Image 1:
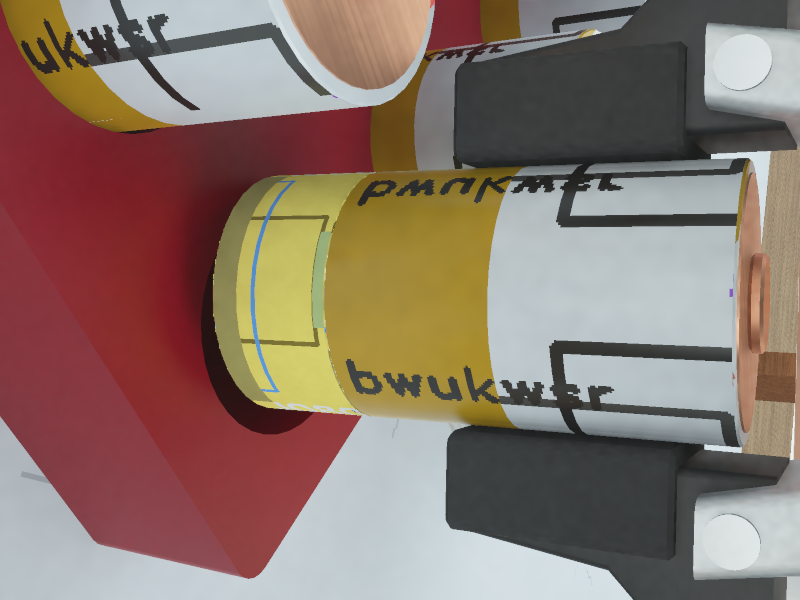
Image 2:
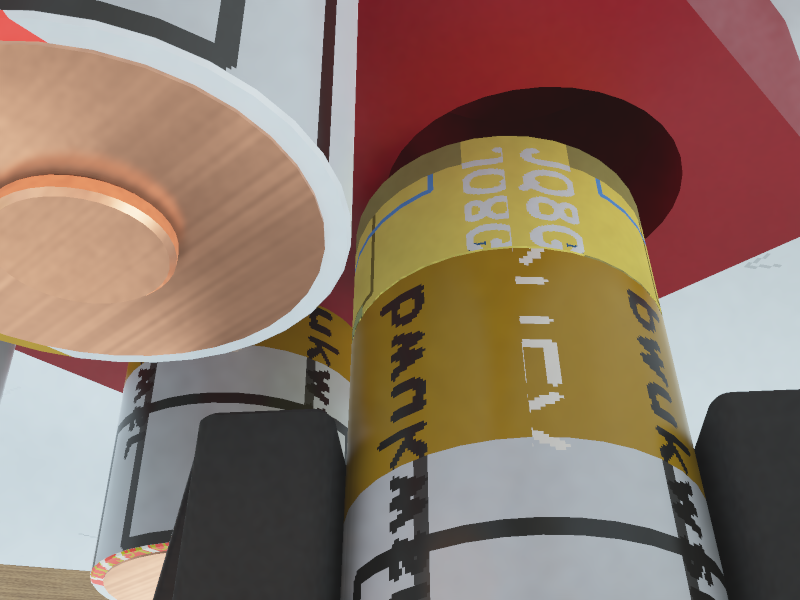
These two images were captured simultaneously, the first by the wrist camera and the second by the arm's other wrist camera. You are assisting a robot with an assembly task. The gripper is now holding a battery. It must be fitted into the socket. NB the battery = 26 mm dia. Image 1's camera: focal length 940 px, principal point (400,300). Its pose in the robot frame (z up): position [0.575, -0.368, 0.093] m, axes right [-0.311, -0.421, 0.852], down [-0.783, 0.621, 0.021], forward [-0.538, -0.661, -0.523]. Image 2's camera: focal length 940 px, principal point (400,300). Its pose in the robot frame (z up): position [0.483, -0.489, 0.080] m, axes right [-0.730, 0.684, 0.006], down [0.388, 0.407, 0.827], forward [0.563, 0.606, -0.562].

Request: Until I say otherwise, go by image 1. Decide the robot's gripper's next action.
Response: Tilt the battery's rear end 6.7 deg toward the camera, pivoting on its leading end. Move the battery 3 mm down in the image and 4 mm away from the camera. Then guide it straight in.
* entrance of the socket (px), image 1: (280,320)
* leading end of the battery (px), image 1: (279,292)
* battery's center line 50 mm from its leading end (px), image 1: (751,303)
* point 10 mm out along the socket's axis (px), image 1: (351,323)
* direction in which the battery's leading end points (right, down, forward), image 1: [-0.91, -0.02, 0.42]
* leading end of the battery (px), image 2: (496,243)
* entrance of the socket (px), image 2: (531,196)
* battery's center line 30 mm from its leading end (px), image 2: (523,542)
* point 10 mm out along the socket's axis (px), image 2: (541,286)
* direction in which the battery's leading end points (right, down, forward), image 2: [0.00, -0.76, 0.65]
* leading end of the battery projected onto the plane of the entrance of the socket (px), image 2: (494,222)
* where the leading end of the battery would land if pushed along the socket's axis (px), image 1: (262,291)
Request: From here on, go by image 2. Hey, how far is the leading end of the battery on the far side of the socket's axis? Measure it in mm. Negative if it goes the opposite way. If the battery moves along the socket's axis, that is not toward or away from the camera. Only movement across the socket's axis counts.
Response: +3
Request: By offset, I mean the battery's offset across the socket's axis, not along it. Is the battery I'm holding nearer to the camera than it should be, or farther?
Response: It's farther than it should be.
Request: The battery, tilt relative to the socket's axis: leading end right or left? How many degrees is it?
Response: left, 0.6 deg
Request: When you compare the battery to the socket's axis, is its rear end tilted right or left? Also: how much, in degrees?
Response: right, 0.6 deg
